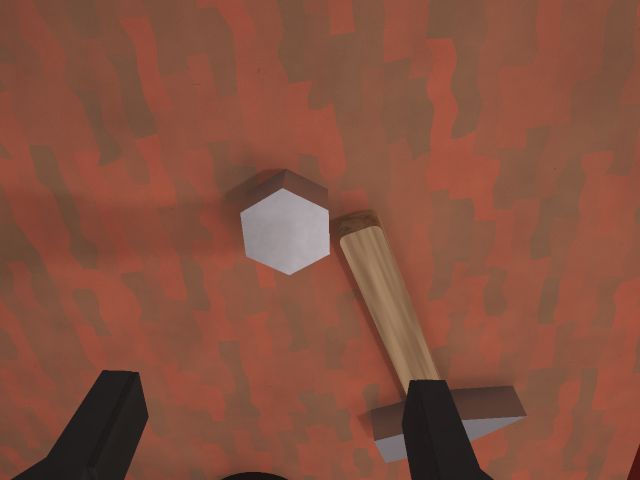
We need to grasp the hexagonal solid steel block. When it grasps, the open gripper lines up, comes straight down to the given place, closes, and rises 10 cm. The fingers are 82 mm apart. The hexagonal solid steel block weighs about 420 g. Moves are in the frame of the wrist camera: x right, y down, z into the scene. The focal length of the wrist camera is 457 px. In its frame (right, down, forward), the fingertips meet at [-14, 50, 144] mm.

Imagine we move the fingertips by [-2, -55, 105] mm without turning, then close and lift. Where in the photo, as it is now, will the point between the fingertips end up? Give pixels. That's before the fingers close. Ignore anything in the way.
[290, 230]

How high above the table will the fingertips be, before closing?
26 mm

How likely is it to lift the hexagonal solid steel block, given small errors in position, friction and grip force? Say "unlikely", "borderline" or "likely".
borderline

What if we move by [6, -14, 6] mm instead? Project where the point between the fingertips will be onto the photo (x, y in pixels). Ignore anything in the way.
[296, 347]

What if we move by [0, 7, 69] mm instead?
[289, 360]

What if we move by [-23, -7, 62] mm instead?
[237, 334]

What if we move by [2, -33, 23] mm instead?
[286, 286]

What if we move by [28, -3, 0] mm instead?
[363, 389]
